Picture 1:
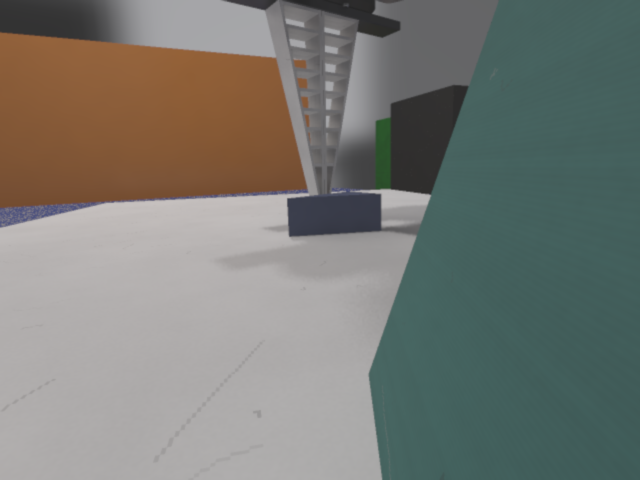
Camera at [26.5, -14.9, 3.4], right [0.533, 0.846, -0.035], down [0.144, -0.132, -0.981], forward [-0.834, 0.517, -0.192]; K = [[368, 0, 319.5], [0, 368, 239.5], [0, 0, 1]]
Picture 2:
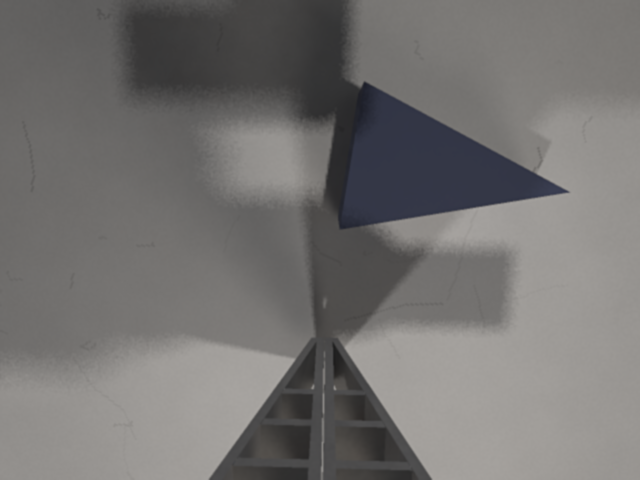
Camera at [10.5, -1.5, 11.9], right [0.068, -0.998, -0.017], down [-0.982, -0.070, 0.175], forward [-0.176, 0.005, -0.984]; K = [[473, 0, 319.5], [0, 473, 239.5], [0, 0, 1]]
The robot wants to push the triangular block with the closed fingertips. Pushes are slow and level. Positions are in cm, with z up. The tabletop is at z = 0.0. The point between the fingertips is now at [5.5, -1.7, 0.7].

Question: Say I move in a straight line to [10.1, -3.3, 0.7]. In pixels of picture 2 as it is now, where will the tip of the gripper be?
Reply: [406, 175]

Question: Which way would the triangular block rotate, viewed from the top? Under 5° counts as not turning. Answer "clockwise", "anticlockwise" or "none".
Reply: clockwise

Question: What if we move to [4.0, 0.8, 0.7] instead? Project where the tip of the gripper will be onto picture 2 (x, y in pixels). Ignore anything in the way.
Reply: [222, 402]
